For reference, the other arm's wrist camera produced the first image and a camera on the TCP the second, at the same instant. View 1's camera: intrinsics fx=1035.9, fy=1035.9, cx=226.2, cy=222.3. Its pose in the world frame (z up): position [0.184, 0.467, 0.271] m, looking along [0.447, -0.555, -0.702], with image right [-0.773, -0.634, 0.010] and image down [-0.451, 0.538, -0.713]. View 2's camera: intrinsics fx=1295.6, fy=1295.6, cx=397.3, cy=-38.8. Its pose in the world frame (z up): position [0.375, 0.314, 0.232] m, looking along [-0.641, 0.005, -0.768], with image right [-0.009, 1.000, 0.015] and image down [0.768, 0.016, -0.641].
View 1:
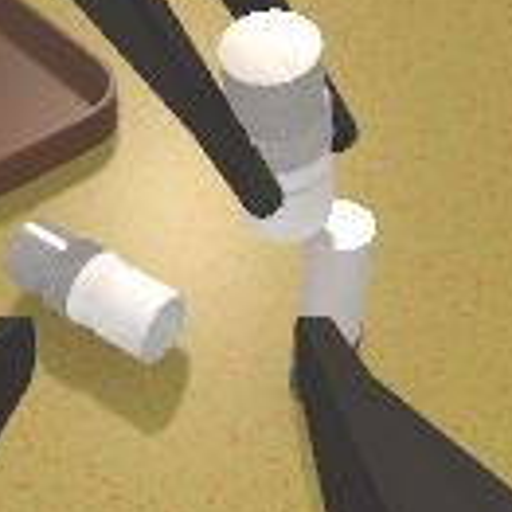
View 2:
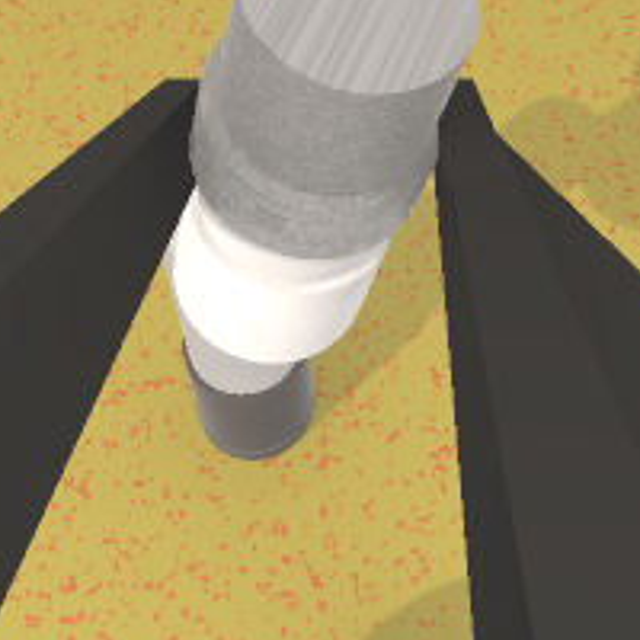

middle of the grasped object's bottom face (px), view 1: (287,205)
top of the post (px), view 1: (340,224)
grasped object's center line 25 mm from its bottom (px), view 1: (280,145)
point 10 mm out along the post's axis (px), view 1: (344,197)
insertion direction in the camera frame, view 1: [-0.01, 0.71, 0.70]
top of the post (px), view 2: (221,205)
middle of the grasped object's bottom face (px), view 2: (270,271)
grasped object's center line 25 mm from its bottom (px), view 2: (302,173)
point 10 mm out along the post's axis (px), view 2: (214,167)
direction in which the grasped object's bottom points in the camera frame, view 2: [-0.22, 0.63, 0.75]
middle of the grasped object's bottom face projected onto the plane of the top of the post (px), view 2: (272,289)
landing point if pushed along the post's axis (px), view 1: (286,219)
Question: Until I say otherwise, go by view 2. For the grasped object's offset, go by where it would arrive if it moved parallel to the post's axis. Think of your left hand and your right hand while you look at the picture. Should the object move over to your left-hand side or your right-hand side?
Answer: It should move over to the left-hand side.
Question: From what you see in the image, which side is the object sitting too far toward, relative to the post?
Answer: The right
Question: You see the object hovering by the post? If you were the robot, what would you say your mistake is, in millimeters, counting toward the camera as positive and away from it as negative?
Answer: +14 mm
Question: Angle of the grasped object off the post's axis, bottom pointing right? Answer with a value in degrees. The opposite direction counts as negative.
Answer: -12
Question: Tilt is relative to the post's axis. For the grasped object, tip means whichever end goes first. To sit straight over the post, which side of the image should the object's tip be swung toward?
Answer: Right
